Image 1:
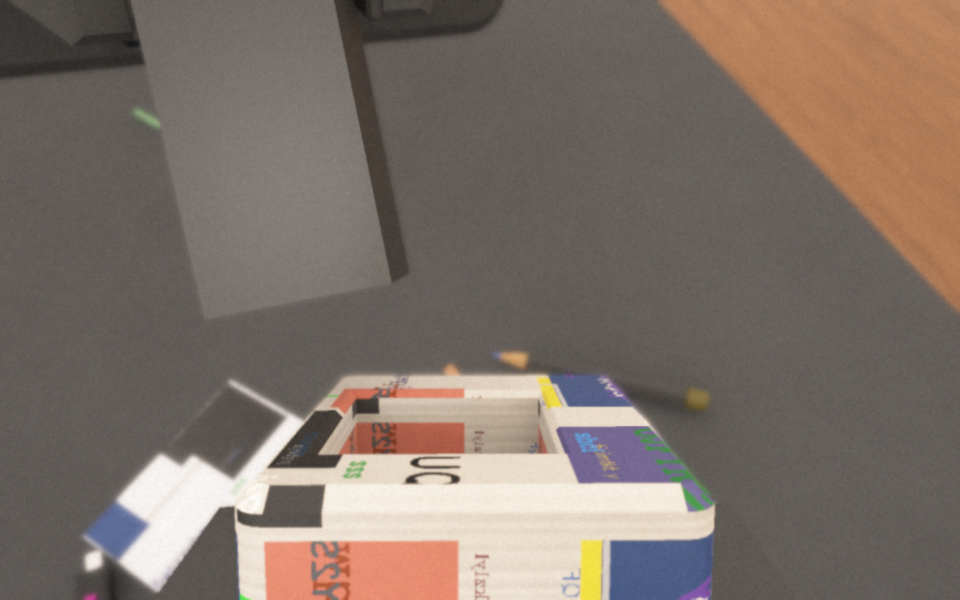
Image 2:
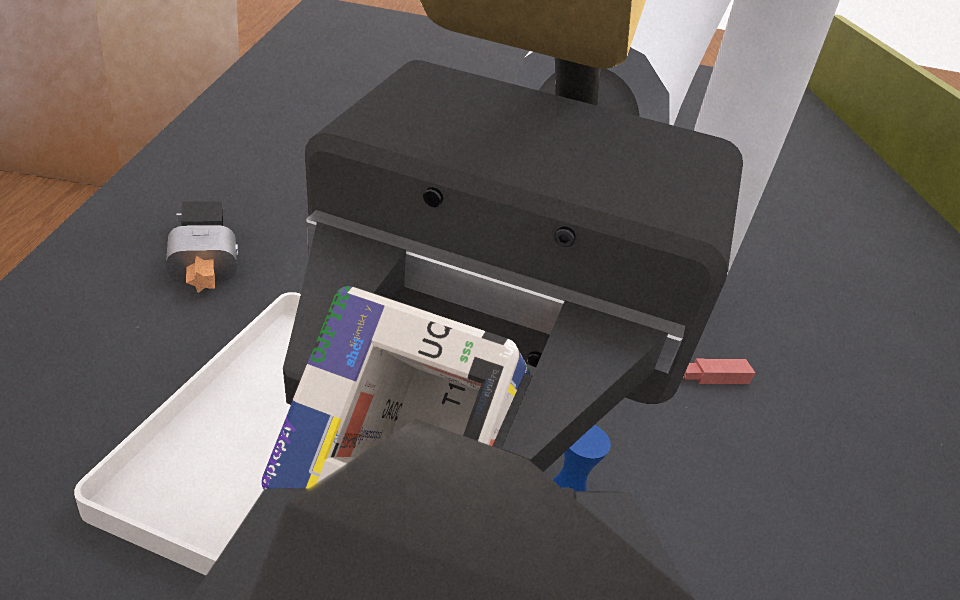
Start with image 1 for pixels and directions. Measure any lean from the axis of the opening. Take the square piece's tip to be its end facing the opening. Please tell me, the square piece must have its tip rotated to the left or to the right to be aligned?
To the left.

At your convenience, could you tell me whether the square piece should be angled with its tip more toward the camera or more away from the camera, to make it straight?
Away

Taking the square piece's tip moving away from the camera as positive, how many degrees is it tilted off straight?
-3°

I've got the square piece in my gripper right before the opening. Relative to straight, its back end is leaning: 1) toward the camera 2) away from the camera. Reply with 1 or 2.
2

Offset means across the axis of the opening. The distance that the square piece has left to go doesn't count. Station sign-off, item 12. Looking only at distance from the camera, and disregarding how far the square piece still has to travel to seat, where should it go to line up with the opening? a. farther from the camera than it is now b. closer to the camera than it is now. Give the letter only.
b

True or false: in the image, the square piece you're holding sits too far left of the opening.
True

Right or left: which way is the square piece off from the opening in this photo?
It's off to the left.

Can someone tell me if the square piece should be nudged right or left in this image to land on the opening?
It should be nudged right.
